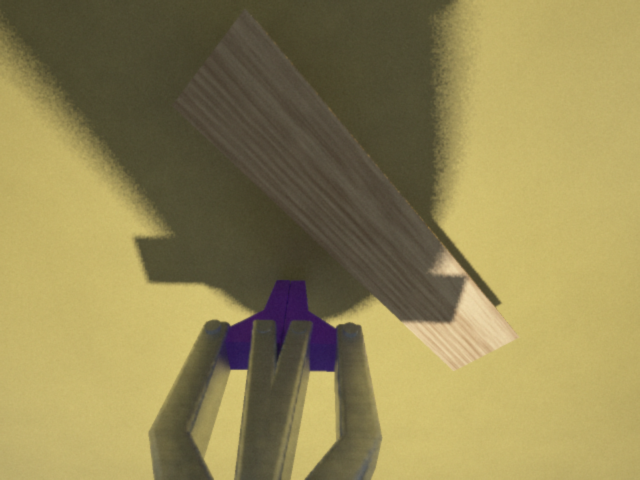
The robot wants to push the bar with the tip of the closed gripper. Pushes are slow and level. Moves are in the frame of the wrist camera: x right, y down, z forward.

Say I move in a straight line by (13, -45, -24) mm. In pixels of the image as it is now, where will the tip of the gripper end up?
(325, 160)

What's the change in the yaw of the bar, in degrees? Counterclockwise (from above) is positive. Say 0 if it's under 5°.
-24
